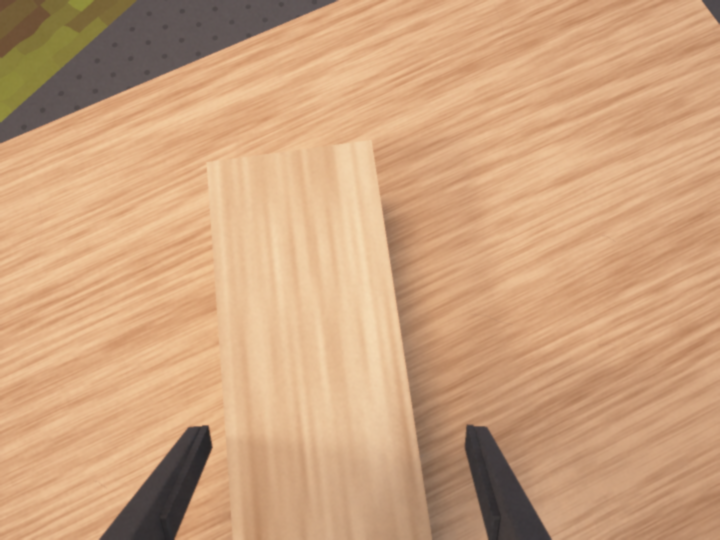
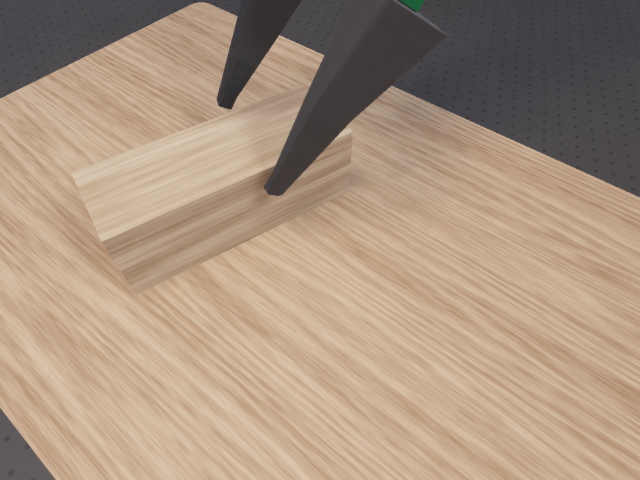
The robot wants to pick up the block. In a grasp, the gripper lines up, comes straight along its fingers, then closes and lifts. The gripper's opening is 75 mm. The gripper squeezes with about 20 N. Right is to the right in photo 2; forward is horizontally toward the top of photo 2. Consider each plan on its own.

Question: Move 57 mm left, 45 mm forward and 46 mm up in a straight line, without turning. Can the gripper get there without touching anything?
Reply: No

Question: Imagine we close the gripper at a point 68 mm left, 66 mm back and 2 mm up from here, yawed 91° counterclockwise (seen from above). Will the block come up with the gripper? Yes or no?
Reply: No

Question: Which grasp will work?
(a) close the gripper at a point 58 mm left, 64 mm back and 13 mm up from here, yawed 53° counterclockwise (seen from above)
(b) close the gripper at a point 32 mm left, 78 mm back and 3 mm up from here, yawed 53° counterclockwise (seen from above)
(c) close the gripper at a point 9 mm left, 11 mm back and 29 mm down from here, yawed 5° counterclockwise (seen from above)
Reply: (c)

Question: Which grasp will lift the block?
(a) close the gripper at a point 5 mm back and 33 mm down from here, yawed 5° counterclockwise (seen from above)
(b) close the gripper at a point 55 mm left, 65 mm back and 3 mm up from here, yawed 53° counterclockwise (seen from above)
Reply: (a)

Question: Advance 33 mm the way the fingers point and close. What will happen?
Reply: It's held firmly, and lifts cleanly.

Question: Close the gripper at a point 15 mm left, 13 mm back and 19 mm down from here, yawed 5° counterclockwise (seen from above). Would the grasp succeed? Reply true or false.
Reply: true

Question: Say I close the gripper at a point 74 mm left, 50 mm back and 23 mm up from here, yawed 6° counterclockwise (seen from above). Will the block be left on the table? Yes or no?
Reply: Yes

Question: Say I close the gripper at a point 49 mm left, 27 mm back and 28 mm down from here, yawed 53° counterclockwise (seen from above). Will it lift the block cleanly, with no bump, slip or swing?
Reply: No

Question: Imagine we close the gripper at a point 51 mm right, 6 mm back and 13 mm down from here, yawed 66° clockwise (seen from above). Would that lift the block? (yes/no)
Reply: no

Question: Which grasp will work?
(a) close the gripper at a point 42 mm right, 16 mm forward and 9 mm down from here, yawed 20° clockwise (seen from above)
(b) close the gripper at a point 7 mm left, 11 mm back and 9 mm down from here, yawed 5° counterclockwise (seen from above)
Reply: (b)
